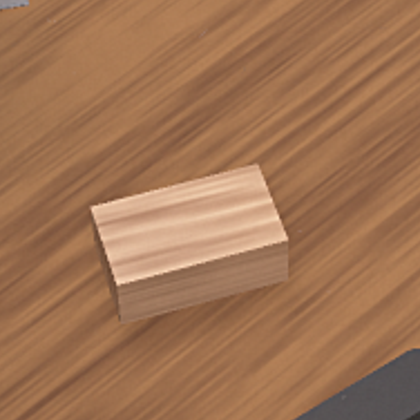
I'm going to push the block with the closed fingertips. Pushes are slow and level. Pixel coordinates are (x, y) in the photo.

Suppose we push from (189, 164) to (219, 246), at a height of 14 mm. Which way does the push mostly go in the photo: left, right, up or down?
down

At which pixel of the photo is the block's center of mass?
(189, 243)

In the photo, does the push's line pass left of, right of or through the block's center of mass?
Right of it

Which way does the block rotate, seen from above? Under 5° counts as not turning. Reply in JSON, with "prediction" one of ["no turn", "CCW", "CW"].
{"prediction": "CW"}
